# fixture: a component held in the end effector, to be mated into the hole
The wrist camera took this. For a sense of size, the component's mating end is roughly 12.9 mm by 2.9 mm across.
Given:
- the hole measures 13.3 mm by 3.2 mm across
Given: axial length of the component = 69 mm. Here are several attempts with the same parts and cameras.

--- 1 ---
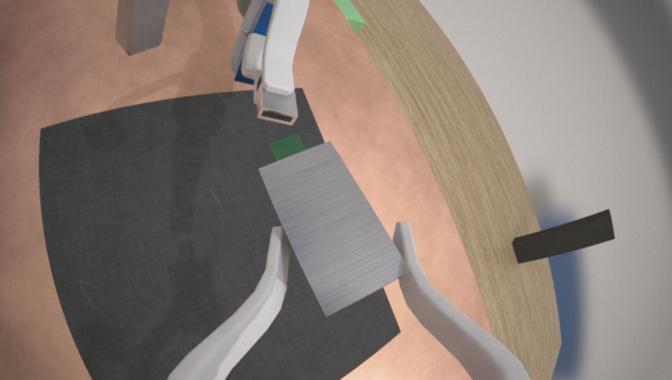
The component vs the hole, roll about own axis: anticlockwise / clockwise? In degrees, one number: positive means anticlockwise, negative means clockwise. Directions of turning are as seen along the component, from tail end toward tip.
29

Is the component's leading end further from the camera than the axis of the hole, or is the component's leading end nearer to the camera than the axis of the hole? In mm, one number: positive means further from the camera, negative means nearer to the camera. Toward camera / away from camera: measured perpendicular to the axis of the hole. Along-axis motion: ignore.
5.4

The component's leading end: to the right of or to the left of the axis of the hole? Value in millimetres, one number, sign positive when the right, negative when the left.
1.6

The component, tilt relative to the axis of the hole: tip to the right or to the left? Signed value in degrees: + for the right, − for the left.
-16
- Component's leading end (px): (283, 140)
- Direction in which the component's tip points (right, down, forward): [-0.45, -0.79, 0.41]

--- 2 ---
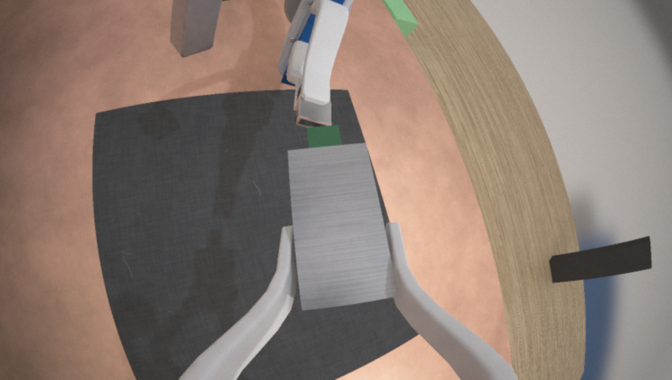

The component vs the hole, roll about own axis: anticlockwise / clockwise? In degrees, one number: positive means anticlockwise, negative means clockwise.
24

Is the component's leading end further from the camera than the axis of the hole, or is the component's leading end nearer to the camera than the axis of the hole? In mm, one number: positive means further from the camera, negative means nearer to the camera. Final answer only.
-11.9

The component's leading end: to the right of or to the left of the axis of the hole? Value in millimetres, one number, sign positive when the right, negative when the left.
4.3

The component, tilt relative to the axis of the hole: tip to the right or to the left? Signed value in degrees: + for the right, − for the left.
-7
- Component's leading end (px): (322, 128)
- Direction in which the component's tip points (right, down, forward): [-0.14, -0.90, 0.41]

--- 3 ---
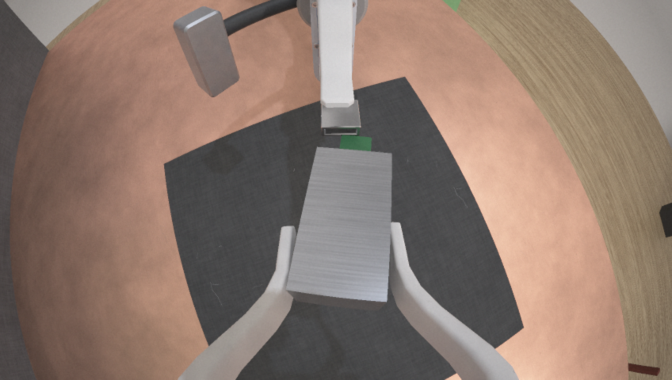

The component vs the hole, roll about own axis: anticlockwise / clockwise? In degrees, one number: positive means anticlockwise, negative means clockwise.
2

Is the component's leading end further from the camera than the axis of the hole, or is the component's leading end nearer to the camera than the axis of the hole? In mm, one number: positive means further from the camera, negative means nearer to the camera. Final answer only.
3.7

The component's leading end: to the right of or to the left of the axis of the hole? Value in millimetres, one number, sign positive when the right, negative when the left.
6.5

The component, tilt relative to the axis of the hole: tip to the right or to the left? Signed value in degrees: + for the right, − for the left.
8
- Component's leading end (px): (356, 138)
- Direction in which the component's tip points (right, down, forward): [0.13, -0.83, 0.55]

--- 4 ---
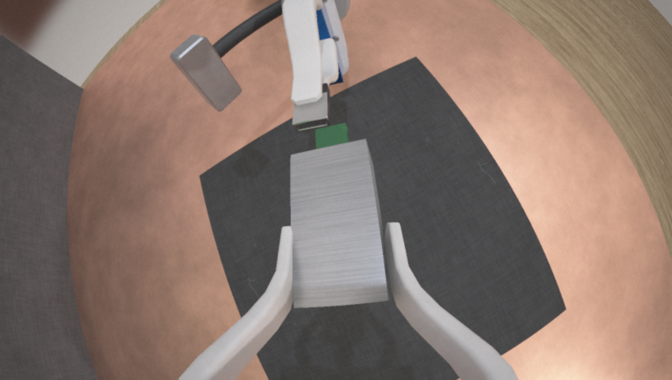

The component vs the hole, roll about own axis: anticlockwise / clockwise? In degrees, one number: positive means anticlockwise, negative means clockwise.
1

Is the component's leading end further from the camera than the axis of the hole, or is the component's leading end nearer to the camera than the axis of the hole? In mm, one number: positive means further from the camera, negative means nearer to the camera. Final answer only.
-7.3

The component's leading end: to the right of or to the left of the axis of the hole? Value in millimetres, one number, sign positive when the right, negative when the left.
8.5

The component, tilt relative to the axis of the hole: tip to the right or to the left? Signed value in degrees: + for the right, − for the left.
-3
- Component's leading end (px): (331, 127)
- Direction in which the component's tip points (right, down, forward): [-0.08, -0.90, 0.42]
